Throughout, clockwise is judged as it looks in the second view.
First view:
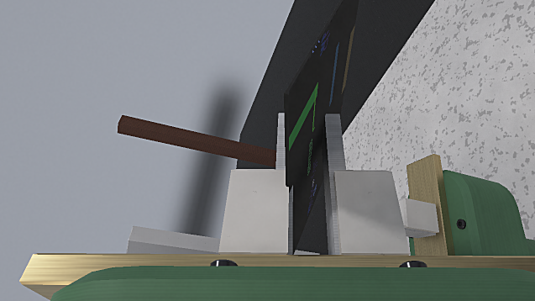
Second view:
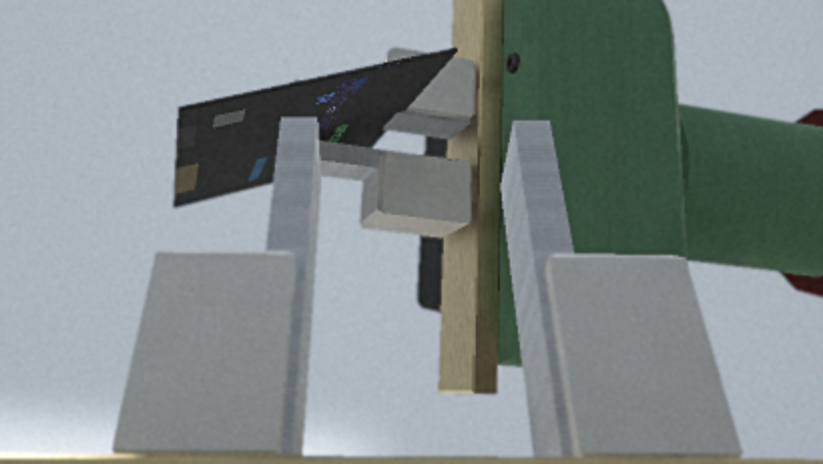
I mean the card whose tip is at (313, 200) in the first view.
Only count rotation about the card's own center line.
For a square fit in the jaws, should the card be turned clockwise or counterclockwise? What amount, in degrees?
Clockwise, 22°
